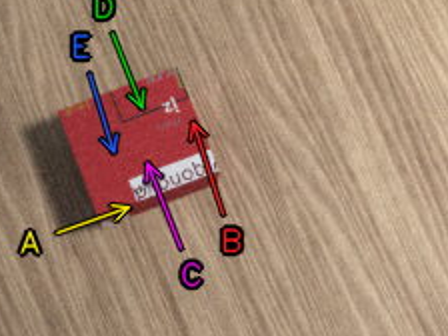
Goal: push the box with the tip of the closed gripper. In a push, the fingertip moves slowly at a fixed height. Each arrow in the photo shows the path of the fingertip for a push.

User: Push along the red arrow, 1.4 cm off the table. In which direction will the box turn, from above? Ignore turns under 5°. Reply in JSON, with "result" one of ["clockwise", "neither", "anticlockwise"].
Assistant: {"result": "anticlockwise"}
